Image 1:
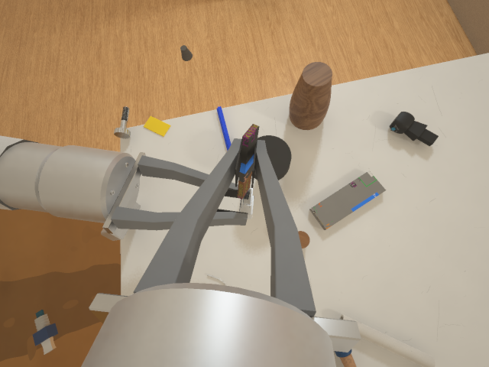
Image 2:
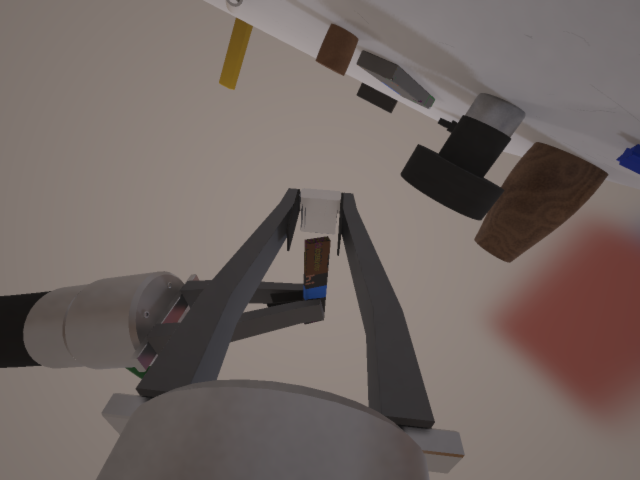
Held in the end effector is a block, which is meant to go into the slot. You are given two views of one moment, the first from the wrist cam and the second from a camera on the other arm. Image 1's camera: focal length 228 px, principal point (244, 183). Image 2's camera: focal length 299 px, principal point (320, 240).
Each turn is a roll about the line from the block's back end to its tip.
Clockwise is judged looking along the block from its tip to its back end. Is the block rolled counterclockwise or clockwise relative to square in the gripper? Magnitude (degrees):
Counterclockwise, 23°
